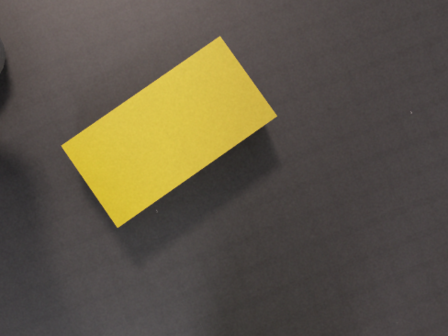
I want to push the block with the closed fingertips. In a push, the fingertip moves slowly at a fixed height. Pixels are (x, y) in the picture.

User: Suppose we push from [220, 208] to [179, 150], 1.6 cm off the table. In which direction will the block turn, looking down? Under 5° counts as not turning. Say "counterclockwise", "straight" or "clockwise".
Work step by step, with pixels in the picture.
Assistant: In the picture, it goes mostly up.
The center of mass is at [169, 134].
The push's line passes through the center of mass.
Pushing up, through the center of mass, slides it with almost no turn.
Answer: straight
